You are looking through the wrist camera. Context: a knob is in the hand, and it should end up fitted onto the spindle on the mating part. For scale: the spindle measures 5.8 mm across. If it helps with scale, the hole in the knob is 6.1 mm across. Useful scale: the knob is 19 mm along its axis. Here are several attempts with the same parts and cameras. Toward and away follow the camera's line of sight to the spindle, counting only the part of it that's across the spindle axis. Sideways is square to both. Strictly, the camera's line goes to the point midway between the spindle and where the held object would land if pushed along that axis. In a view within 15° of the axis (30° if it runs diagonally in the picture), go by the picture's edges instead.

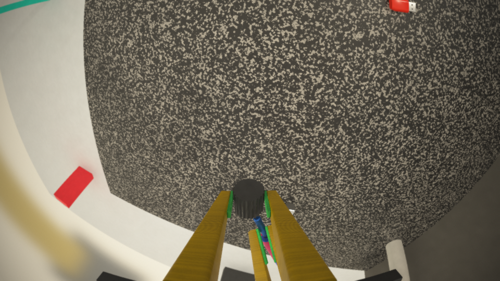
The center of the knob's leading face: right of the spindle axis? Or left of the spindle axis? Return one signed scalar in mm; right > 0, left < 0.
-1.4
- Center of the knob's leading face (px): (248, 207)
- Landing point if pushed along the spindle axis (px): (254, 218)
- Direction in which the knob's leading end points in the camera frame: [0.00, 0.84, 0.55]

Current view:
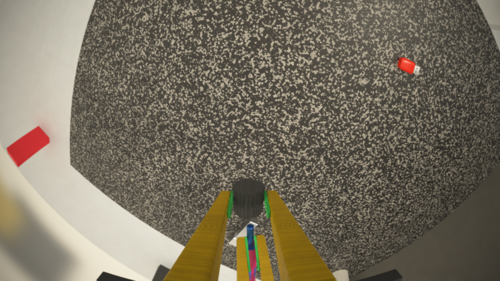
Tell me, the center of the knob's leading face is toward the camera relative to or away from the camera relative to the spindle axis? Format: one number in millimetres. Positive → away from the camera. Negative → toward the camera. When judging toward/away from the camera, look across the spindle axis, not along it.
-1.6
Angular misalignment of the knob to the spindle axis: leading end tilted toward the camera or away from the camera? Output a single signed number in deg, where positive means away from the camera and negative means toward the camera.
-12
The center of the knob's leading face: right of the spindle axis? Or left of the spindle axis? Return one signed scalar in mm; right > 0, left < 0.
-1.6
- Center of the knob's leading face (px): (248, 209)
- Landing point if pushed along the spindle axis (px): (248, 227)
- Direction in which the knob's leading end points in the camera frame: [-0.03, 0.94, 0.33]

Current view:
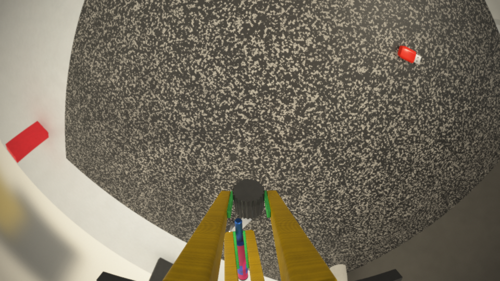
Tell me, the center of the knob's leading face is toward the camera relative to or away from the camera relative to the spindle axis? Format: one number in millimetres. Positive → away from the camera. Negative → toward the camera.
3.9
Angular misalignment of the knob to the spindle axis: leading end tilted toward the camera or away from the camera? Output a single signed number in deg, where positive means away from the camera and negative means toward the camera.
1
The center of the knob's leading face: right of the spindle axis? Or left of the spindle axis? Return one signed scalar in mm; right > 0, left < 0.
8.4
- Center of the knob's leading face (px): (249, 207)
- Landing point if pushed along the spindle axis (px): (249, 216)
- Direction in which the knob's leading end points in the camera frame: [0.03, 0.82, 0.57]

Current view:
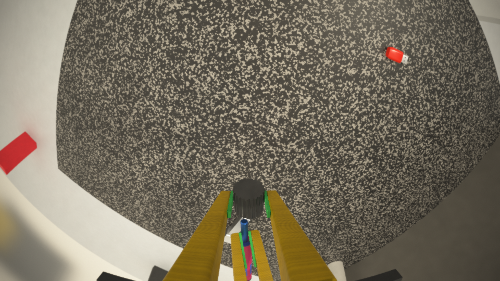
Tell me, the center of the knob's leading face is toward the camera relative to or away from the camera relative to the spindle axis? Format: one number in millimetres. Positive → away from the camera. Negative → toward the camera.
0.6
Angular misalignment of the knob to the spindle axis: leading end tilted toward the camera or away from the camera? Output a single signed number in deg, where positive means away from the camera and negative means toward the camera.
-3
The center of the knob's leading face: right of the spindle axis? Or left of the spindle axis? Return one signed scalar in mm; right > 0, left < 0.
3.7
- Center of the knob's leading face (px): (248, 208)
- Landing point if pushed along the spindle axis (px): (248, 220)
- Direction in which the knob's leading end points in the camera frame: [0.00, 0.87, 0.49]

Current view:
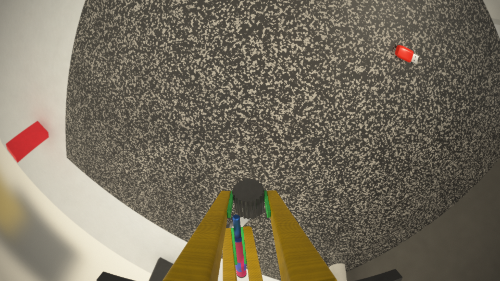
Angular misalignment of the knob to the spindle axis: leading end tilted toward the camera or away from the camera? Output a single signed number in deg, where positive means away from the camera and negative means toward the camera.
1
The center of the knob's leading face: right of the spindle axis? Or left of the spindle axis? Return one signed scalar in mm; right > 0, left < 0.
10.3
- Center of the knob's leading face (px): (249, 207)
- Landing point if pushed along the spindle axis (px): (249, 216)
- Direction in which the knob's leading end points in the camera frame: [0.05, 0.83, 0.56]

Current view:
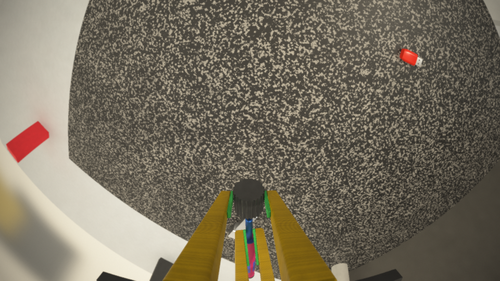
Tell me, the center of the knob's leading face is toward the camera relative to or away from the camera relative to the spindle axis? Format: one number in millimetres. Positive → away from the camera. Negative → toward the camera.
0.0
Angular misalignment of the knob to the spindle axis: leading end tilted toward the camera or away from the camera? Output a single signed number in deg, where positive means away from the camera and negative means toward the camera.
0
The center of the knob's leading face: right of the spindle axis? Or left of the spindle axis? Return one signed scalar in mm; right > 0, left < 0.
0.0
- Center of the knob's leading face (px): (248, 207)
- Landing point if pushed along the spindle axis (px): (248, 218)
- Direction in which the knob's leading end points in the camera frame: [0.00, 0.84, 0.55]

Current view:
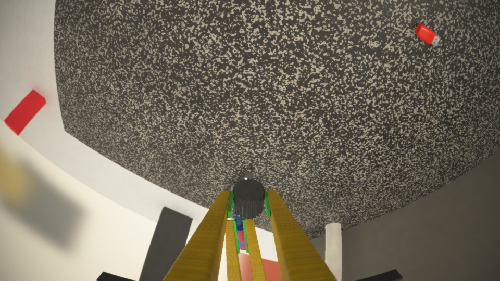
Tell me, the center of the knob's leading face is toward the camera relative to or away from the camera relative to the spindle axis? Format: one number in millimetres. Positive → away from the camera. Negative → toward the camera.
-1.3
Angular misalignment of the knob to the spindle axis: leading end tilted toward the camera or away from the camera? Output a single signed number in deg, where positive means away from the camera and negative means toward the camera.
-16
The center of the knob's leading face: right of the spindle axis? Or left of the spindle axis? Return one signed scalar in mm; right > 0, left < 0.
8.5
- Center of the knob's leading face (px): (248, 207)
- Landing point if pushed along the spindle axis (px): (249, 213)
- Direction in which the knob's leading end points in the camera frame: [0.00, 0.84, 0.55]

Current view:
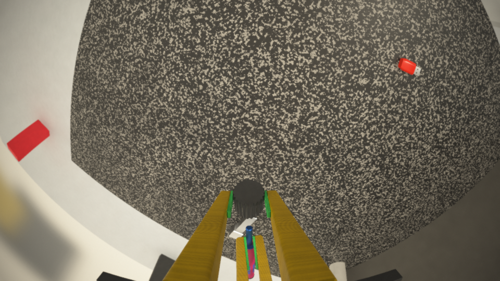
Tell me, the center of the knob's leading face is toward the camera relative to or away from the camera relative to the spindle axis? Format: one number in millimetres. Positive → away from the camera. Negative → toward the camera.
0.1
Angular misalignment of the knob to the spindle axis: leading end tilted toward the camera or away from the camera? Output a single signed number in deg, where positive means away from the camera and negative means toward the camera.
6
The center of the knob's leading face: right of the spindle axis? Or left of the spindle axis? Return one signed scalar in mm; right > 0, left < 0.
0.0
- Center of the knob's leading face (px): (248, 206)
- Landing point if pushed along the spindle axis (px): (249, 227)
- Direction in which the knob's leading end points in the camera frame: [0.00, 0.76, 0.65]
